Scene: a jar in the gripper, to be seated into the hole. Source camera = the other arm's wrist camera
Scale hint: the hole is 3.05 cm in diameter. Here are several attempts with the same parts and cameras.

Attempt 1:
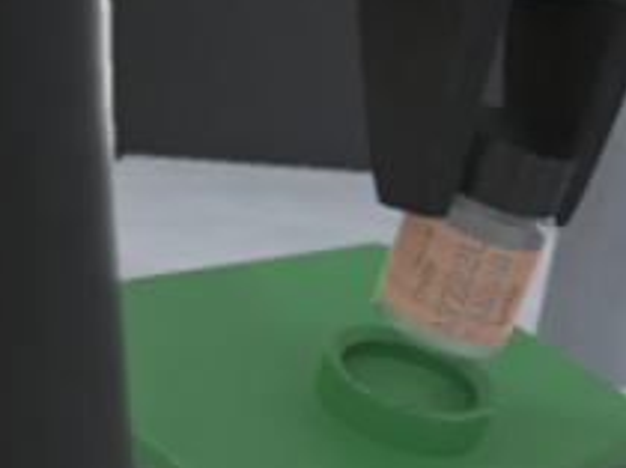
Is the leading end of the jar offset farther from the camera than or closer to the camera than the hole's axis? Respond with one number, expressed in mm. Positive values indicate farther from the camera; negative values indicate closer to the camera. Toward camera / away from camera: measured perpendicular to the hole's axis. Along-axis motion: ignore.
-2.2
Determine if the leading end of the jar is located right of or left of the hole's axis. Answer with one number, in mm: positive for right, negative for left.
+1.8
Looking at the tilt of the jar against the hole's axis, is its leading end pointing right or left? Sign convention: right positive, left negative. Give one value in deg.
-1.5
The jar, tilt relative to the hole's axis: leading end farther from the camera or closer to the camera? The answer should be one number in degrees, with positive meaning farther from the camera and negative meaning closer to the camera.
-1.6
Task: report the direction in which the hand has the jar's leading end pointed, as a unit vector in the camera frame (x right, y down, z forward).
[-0.36, 0.80, 0.48]
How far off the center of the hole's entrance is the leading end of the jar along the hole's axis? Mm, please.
11.2 mm

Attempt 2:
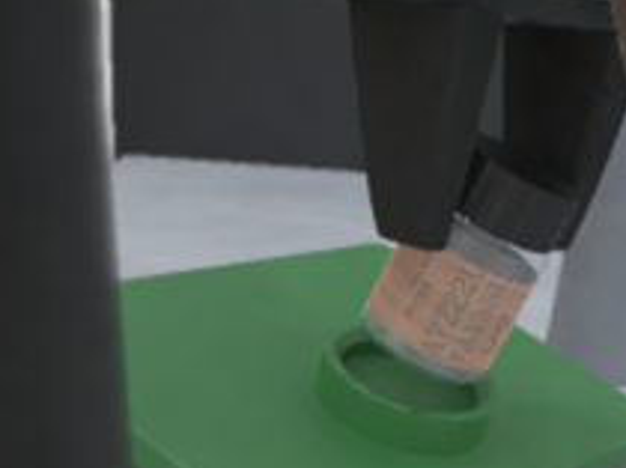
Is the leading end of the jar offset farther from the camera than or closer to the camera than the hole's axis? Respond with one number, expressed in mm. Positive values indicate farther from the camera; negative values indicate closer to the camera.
-0.7
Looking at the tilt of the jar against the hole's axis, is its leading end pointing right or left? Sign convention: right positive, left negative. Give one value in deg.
-8.9
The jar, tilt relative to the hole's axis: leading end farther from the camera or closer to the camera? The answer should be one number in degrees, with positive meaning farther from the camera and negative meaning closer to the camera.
-5.2
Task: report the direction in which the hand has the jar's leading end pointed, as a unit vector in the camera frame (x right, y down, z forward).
[-0.48, 0.78, 0.40]
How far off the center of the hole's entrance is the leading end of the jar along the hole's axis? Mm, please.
4.8 mm

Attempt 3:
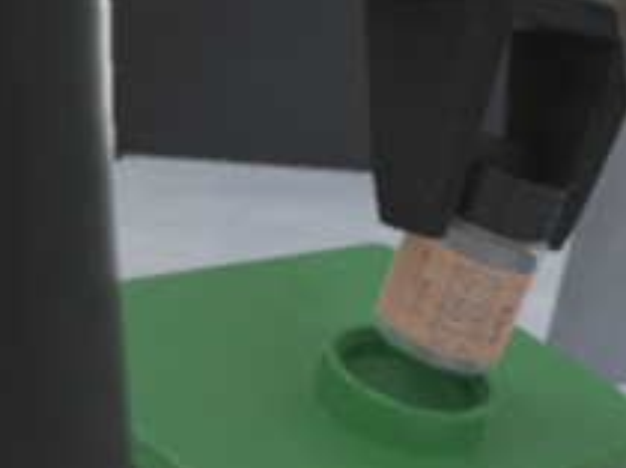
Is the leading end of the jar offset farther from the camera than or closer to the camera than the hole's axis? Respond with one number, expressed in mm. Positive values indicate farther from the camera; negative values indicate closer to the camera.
+7.3
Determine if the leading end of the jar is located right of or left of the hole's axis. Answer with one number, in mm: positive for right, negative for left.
+2.1
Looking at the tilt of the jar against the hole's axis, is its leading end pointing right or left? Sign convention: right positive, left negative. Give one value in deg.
-3.1
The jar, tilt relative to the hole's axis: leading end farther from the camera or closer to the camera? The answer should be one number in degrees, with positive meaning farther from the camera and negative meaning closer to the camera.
-2.3
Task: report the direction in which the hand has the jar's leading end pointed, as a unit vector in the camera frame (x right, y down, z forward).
[-0.38, 0.80, 0.46]
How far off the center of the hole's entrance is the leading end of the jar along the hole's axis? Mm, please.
3.3 mm

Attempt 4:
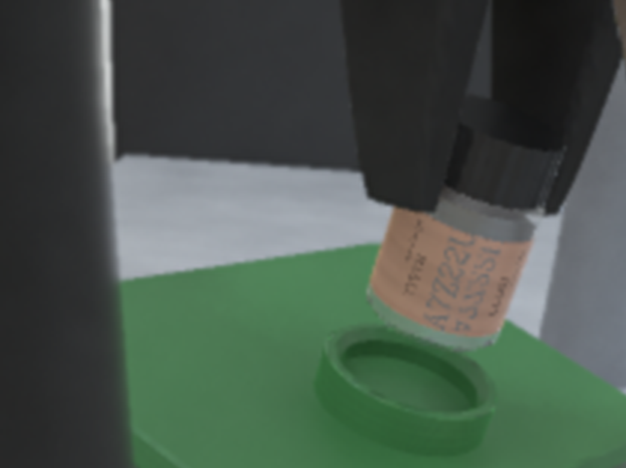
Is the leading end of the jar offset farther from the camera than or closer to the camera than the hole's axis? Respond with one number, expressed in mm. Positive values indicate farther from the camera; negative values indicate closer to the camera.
0.0
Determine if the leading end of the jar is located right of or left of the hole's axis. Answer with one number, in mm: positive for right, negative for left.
0.0
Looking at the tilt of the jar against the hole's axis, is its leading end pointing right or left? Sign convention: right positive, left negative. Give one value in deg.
0.0
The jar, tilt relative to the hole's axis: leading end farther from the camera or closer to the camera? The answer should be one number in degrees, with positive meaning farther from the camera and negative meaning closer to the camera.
0.0
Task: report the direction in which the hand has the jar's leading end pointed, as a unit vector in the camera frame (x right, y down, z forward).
[-0.33, 0.80, 0.50]
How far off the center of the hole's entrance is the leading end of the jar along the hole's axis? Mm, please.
11.5 mm

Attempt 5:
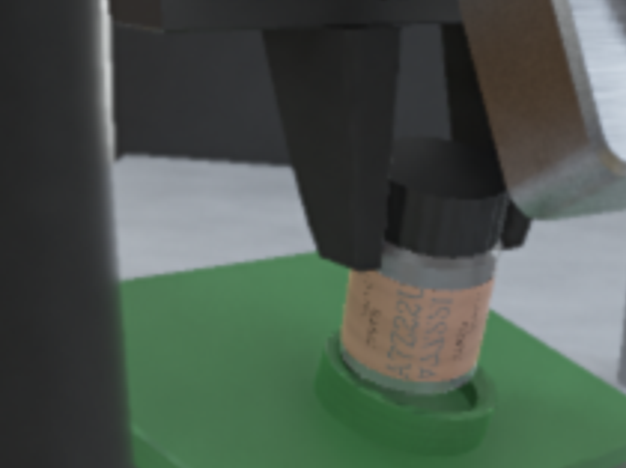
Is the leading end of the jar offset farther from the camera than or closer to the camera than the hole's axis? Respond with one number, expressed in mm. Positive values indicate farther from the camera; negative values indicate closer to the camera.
-3.2
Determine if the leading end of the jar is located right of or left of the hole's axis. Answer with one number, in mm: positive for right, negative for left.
-1.8
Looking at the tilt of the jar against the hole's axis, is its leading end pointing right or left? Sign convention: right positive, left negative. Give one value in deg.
+7.4
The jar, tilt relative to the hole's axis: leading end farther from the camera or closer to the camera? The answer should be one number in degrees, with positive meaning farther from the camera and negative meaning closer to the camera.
+7.0
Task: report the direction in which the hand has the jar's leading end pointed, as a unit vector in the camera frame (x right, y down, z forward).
[-0.19, 0.77, 0.61]
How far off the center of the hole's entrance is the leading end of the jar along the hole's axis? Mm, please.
2.3 mm

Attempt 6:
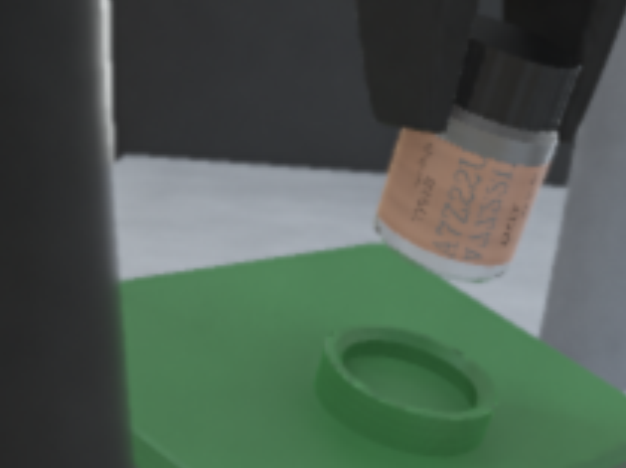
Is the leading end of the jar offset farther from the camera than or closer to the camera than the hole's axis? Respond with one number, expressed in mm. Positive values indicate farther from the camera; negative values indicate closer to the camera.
-1.0
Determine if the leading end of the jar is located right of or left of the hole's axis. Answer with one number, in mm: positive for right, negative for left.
-2.8
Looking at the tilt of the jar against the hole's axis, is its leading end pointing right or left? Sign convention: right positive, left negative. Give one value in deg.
0.0
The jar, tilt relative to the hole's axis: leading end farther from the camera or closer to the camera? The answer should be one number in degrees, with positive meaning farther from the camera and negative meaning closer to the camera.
0.0
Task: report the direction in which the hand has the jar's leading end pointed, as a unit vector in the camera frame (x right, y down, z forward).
[-0.33, 0.80, 0.50]
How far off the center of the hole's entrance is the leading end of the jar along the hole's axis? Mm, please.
26.6 mm

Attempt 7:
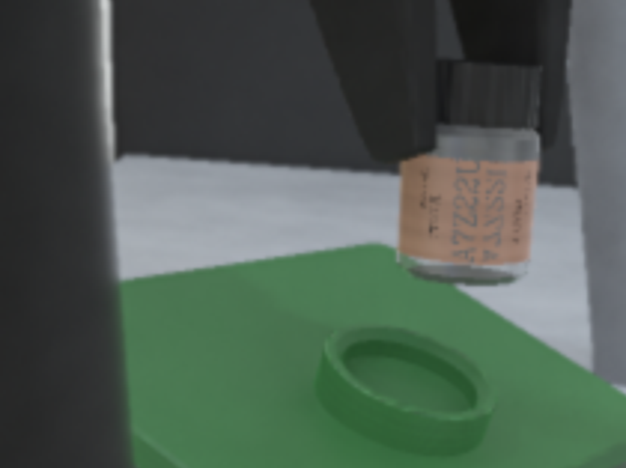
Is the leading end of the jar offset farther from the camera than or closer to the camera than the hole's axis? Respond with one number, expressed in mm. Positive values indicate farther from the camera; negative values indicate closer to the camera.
+17.0
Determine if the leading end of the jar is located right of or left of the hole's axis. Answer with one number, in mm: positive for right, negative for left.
+3.2
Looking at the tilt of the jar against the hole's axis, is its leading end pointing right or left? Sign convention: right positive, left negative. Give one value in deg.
+15.9
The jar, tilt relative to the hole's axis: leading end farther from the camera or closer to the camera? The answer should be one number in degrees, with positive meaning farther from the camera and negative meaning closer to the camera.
-10.4
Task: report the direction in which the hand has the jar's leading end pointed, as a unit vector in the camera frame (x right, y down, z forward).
[-0.07, 0.93, 0.35]
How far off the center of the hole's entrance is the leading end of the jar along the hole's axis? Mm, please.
17.1 mm

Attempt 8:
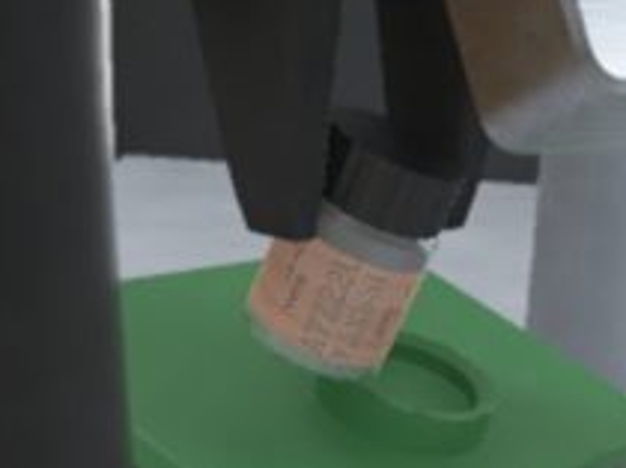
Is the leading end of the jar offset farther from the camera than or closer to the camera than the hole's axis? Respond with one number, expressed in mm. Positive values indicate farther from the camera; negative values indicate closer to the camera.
-17.2
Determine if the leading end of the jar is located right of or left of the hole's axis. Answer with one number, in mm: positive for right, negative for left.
-21.6
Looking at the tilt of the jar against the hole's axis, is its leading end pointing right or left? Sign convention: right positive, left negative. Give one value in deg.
-6.4
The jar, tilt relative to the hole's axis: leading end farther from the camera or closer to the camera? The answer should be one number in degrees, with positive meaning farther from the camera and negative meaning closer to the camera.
-1.0
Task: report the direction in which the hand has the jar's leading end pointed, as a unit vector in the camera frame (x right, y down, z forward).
[-0.43, 0.77, 0.47]
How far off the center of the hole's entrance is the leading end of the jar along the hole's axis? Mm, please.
5.8 mm
